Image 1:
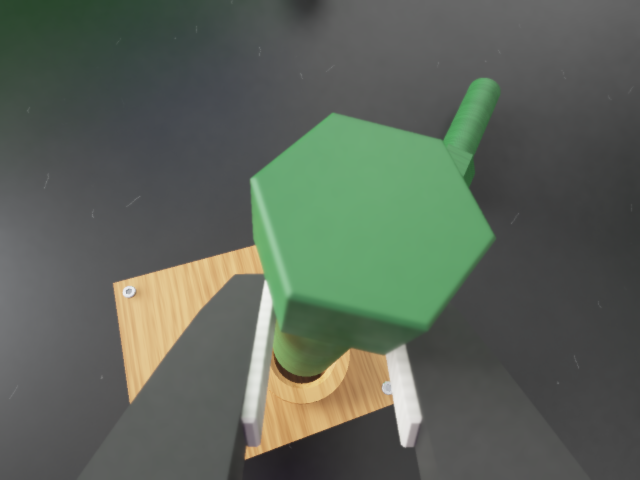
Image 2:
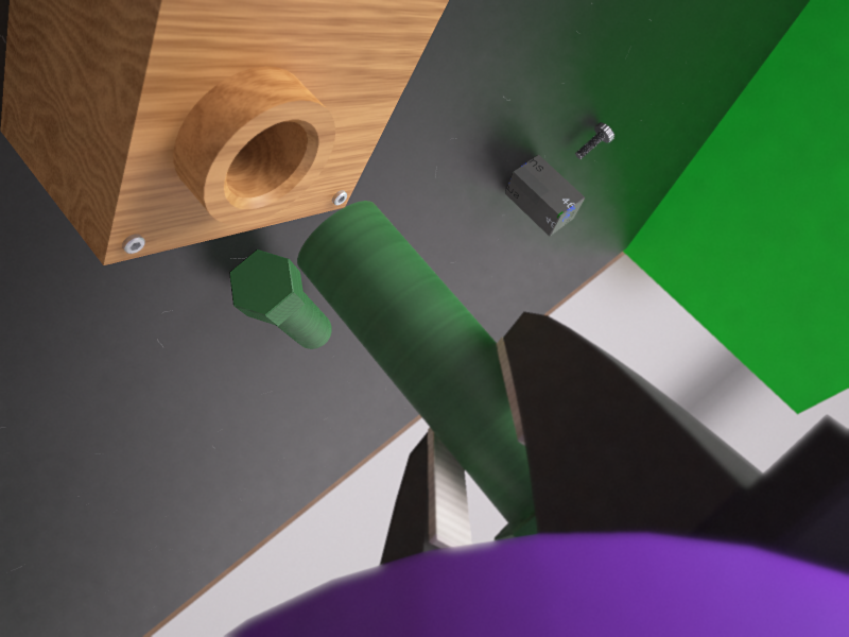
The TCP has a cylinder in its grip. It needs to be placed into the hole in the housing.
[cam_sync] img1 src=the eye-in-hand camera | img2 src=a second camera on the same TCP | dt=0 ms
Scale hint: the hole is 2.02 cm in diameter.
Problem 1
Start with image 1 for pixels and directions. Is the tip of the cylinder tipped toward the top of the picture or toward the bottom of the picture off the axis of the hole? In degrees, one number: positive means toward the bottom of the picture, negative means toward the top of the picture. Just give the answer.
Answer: 1
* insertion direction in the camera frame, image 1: [-0.08, 0.40, 0.91]
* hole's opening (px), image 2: (273, 166)
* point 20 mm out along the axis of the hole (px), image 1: (305, 342)
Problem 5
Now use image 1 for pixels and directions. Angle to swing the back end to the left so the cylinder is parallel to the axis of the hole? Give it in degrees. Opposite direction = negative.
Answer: 3
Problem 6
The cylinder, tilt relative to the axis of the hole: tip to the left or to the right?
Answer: left
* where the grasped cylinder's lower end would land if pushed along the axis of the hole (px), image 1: (302, 352)
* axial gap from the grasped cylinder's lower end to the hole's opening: 21.6 mm
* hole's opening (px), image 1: (302, 352)
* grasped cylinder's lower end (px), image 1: (306, 341)
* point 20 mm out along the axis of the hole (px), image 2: (332, 231)
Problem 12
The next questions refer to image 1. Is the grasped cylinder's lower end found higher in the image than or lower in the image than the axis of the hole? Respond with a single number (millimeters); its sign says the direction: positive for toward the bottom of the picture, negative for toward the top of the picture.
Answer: -0.1
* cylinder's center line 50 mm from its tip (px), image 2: (503, 432)
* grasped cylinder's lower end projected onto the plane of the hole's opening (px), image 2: (273, 166)
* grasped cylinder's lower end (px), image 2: (337, 236)
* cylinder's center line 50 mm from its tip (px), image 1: (333, 288)
